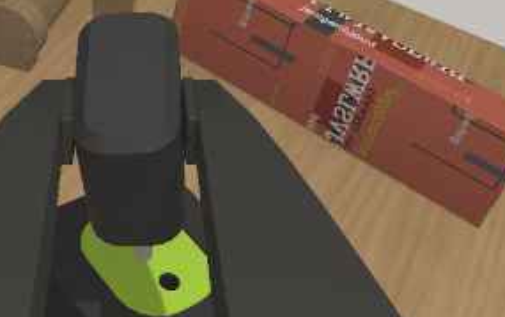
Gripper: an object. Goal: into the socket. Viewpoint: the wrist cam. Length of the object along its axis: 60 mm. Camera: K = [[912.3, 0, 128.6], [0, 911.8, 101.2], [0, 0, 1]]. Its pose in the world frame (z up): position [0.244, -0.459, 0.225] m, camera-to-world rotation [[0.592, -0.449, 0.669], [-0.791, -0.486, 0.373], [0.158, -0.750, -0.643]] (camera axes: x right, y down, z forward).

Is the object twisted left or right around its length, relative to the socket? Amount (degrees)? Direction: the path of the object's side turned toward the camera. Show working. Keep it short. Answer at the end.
Across its tip, its midline runs from (136, 222) to (152, 222)
Matched to the socket, that would run from (138, 226) to (151, 218)
So it's rolled about 37° left
Answer: left, 37°

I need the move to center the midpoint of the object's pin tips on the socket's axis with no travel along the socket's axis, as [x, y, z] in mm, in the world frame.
[-1.5, -3.9, 0.0]

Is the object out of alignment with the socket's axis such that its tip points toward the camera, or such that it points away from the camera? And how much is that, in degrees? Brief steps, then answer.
Tip at (144, 222)
50 mm back along its center line: (129, 100)
If it were straight, that would be at (182, 74)
The difference has a component of 31.4 px toward the camera
At about 2.84 px/mm, that's 31.4 / 2.84 = 11.1 mm
Its rear end leans asin(11.1 / 50) = 13° that way, so its tip points away from the camera
Answer: away, 13°

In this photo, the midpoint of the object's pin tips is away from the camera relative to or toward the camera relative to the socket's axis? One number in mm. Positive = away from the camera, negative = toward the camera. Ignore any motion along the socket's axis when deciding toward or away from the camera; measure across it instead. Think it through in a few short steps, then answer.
Tip at (144, 222), socket at (147, 256)
Gap along the axis ≈ 8.9 mm
Pushed straight in, it lands at (139, 244)
Its miss has a component of 8.7 px away from the camera
Scale that way ≈ 2.88 px/mm
Offset = 8.7 / 2.88 = 3.0 mm
Answer: +3.0

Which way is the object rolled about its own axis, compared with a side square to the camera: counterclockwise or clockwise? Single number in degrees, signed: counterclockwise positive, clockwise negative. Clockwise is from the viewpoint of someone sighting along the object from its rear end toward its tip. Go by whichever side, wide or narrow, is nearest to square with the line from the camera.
-7

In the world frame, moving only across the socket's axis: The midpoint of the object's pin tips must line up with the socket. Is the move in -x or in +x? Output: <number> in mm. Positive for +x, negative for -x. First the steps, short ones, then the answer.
Move right ≈ 2.9 mm, along [0.42, -0.91, 0.00]
Move away from the camera ≈ -3.0 mm, along [0.91, 0.42, 0.00]
x: 2.9 × 0.42 + -3.0 × 0.91 = -1.5 mm
Answer: -1.5

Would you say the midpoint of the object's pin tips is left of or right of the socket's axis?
left

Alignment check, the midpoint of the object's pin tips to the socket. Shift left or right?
right

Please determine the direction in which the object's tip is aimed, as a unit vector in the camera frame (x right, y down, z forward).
[0.08, 0.63, 0.77]

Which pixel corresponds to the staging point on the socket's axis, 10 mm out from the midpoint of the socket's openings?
(154, 230)
